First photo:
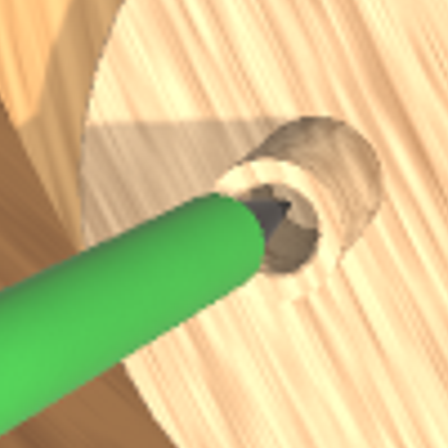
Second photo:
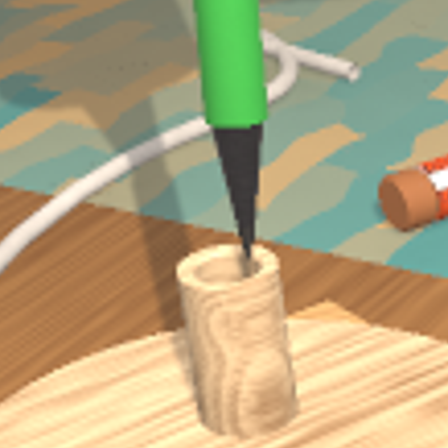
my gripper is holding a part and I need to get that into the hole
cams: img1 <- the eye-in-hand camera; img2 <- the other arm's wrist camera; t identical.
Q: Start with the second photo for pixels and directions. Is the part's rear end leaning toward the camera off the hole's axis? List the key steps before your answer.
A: If it were straight, the part would be seen about 64° from end-on
It's seen about 69° from end-on
Its rear end leans 69 - 64 = 5° away from the camera, so its leading end points toward the camera
Answer: No
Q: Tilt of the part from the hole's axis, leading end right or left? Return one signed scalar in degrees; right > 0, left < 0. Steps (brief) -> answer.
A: Leading end at [249, 259]
30 mm back along its center line: [233, 91]
If it were straight, that would be at [225, 96]
The difference has a component of 8.9 px right
At about 5.91 px/mm, that's 8.9 / 5.91 = 1.5 mm
Its rear end leans asin(1.5 / 30) = 3° that way, so its leading end points left
Answer: -3
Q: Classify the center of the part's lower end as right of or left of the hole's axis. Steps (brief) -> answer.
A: Leading end at [249, 259], hole at [227, 266]
Gap along the axis ≈ 2.1 mm
Pushed straight in, it lands at [250, 270]
Its miss has a component of 23.0 px right
Scale that way ≈ 5.76 px/mm
Offset = 23.0 / 5.76 = 4.0 mm
Answer: Right
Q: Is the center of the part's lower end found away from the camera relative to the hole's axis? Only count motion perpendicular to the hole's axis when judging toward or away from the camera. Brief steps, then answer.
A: The second photo: leading end at [249, 259], hole at [227, 266]
The first photo: leading end at [286, 204], hole at [271, 231]
Let g be the gap along the axis, d the offset away from the second photo's camera, and s the offset to the right in the second photo
s ≈ 4.0 mm
In the second photo it looks 0.9 mm out along the axis: 0.9 g + 0.44 d = 0.9
In the first photo it looks -0.8 mm across the axis (right is positive): -0.77 d - 0.64 s = -0.8
Solving: g = 2.1 mm, d = -2.3 mm
Answer: No
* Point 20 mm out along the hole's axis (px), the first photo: [231, 272]
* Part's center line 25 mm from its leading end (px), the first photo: [217, 242]
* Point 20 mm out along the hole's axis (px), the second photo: [211, 160]
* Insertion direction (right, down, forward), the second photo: [0.17, 0.96, 0.22]
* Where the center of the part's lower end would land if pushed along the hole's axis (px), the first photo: [290, 201]
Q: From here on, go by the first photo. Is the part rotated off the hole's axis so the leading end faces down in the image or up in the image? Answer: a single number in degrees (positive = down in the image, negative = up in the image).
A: 3
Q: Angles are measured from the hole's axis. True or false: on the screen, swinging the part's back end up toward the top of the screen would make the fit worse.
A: True
